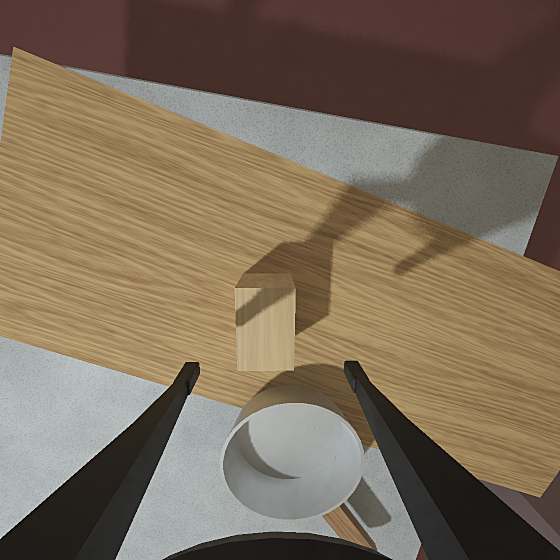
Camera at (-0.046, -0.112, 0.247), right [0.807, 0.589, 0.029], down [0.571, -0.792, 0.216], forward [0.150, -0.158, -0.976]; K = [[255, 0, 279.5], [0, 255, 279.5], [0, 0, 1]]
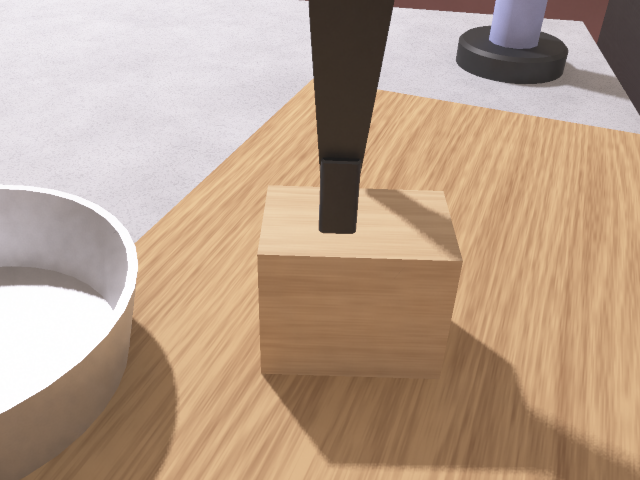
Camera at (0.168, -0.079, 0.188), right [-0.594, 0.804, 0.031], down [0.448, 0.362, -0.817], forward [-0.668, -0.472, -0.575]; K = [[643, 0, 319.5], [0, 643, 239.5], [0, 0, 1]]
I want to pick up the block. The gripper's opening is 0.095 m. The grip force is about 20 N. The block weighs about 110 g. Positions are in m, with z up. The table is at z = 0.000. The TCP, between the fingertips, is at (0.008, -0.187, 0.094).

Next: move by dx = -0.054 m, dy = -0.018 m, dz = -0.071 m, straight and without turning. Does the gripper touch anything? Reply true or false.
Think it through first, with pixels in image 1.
Path of the gripper's tip: (272, 367) to (212, 308)
Height above the table: 0.094 m to 0.023 m
After 0.051 m, a finger hits the block at (294, 335).
Answer: true

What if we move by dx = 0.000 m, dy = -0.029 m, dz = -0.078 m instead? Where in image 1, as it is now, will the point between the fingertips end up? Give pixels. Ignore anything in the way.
(255, 345)

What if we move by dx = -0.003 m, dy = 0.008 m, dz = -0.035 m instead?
(274, 333)

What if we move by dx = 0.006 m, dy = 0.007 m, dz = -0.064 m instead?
(282, 326)

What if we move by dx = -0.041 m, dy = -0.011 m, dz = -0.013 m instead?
(215, 337)
